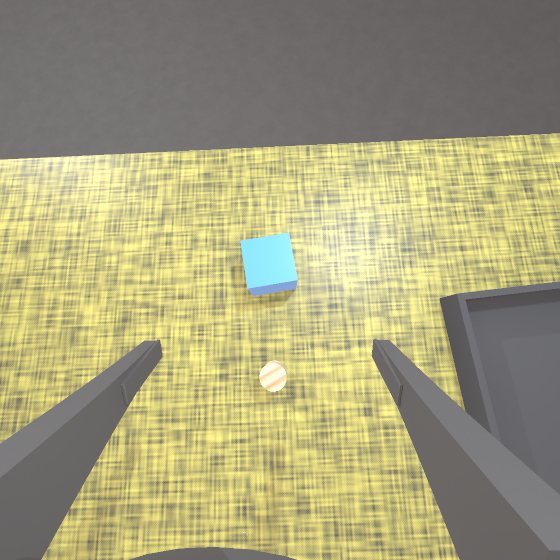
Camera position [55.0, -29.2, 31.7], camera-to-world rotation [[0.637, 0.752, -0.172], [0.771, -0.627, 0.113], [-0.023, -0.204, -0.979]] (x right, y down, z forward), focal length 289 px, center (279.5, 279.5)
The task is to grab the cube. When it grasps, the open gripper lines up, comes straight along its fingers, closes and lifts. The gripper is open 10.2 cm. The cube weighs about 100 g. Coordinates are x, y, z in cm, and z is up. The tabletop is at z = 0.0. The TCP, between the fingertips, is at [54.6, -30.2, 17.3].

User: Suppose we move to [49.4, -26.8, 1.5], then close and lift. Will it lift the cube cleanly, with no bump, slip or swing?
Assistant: Yes.

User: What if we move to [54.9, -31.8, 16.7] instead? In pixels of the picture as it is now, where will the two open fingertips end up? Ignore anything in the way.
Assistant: [143, 373] and [348, 373]

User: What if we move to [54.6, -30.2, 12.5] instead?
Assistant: [192, 345] and [350, 345]
